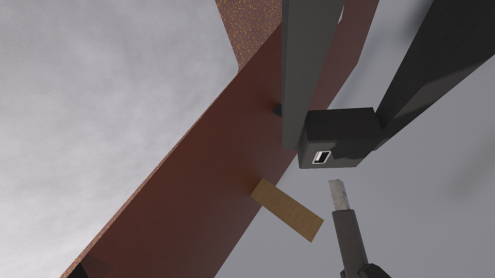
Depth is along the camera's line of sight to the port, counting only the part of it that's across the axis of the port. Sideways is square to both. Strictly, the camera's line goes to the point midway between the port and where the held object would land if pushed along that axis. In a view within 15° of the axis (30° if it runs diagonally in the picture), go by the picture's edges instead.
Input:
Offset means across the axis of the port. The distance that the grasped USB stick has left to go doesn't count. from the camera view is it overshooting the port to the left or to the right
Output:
to the right

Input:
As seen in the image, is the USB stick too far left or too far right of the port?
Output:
Too far right

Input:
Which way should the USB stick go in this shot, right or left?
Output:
It should go left.

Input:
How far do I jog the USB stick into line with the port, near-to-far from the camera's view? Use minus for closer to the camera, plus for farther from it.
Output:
-2.4 mm

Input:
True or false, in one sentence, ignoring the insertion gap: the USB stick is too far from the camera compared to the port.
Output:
True, it is too far from the camera.

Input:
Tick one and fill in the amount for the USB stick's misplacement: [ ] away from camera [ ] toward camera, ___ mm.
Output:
Away from camera, 2.4 mm

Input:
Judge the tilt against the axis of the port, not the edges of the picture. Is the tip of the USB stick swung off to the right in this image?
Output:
No.

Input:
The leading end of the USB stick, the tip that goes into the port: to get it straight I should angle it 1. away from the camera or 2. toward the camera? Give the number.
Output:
1

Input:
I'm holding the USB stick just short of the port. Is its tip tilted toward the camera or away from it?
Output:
Toward the camera.

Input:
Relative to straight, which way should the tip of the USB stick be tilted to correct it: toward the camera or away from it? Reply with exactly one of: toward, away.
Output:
away
